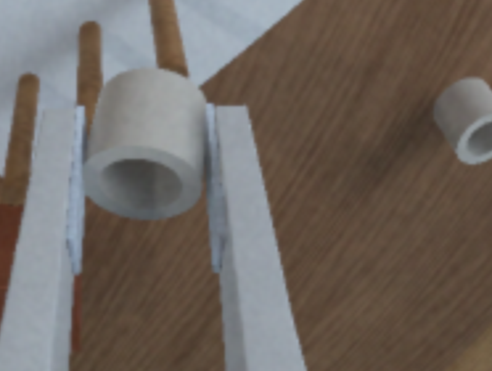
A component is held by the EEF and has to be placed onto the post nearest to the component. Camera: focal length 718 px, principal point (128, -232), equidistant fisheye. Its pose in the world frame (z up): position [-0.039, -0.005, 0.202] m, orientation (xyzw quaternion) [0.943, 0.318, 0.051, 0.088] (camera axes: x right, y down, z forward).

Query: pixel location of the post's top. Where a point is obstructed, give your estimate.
(173, 76)
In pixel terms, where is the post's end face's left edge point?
(158, 78)
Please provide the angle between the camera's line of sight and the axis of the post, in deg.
36
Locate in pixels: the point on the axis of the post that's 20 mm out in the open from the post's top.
(183, 134)
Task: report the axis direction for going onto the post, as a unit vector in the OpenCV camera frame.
[-0.04, -0.20, 0.98]
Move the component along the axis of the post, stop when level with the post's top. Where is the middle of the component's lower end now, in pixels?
(148, 73)
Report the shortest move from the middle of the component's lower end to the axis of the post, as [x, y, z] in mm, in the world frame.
[5.1, 2.4, 0.0]
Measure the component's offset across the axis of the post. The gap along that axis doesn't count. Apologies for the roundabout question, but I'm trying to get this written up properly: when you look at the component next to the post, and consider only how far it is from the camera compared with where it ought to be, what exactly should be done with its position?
Move it farther from the camera
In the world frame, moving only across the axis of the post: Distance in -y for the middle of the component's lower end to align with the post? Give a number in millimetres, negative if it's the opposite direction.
-2
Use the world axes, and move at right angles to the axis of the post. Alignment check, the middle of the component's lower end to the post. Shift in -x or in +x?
+x
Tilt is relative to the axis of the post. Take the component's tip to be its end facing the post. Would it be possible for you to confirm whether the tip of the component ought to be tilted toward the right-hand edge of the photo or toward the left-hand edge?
It ought to be tilted toward the left-hand edge.
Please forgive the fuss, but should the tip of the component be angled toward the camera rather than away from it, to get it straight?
No
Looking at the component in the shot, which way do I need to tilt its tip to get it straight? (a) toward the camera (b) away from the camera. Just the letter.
b
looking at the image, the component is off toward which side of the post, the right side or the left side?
the left side
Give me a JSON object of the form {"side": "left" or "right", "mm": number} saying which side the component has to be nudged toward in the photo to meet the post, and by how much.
{"side": "right", "mm": 5}
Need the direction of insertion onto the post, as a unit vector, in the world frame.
[0.00, 0.00, -1.00]
